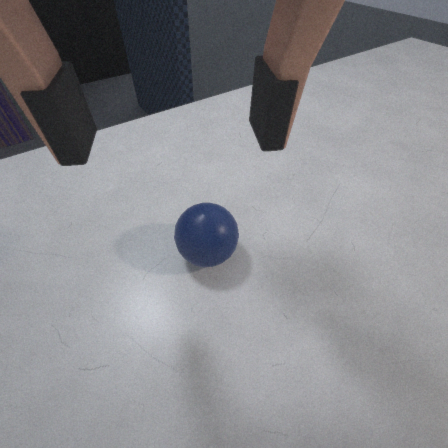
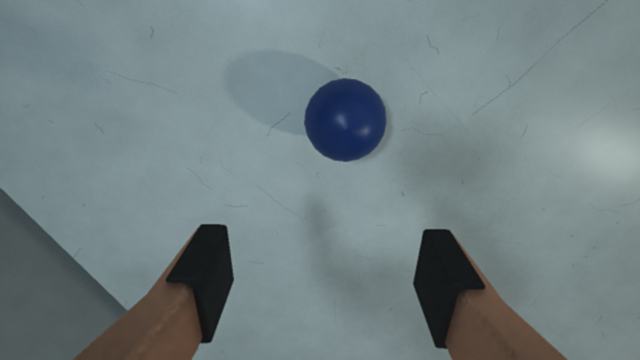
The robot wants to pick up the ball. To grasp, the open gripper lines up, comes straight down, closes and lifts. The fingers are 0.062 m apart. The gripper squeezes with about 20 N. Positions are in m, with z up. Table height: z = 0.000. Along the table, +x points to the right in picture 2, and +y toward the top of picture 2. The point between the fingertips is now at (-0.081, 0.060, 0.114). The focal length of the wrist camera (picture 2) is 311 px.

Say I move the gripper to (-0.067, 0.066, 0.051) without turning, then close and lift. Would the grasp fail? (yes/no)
yes

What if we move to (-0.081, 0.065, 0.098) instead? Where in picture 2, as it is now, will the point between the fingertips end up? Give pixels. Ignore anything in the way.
(324, 219)

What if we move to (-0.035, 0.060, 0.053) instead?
(414, 179)

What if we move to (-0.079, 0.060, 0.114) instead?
(329, 256)

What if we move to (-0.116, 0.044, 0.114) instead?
(225, 291)
